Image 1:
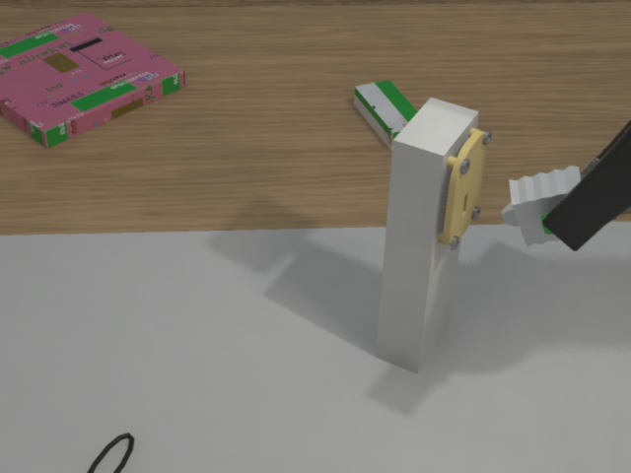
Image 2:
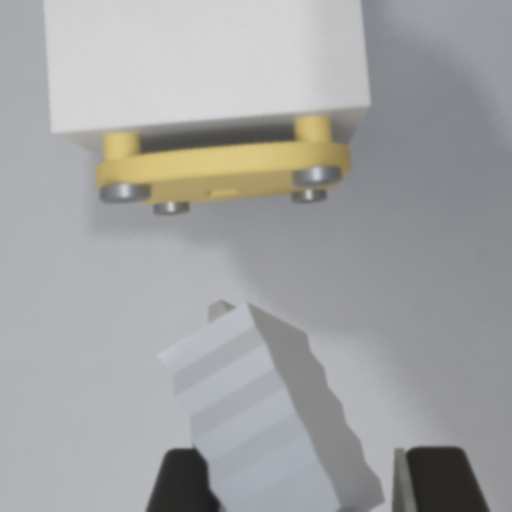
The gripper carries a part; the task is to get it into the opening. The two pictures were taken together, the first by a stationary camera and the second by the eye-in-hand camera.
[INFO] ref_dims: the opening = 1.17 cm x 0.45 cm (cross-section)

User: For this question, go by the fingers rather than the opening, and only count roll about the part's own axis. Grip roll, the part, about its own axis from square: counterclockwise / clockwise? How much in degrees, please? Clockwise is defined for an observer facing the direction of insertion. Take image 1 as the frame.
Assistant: 20.2 deg counterclockwise
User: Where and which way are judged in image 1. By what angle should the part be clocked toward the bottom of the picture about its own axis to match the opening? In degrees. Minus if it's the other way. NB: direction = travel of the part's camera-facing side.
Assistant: -13.9
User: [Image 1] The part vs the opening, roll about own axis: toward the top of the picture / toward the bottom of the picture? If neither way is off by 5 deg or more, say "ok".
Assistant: down
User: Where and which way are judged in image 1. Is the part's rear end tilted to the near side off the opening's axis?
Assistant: no
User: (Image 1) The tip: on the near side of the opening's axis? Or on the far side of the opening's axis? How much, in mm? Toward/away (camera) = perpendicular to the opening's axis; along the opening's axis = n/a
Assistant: 1.5 mm to the near side
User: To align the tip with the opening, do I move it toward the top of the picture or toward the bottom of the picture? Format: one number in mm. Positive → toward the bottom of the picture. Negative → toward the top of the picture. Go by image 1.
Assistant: -0.2
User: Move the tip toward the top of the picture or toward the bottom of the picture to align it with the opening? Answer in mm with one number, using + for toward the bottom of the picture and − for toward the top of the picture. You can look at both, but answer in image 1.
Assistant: -0.2
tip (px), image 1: [503, 217]
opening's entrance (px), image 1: [465, 204]
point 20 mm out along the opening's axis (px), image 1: [506, 217]
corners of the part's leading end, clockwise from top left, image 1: [501, 210], [504, 219], [505, 223], [501, 214]
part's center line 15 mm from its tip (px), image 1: [536, 210]
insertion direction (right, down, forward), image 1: [-0.88, -0.32, 0.36]
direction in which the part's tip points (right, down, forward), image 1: [-0.93, 0.21, 0.30]
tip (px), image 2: [222, 306]
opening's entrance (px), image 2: [221, 193]
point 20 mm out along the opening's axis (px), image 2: [231, 312]
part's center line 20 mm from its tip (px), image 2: [272, 417]
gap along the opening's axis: 18.9 mm
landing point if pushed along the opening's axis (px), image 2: [213, 193]
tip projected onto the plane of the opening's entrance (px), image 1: [464, 204]
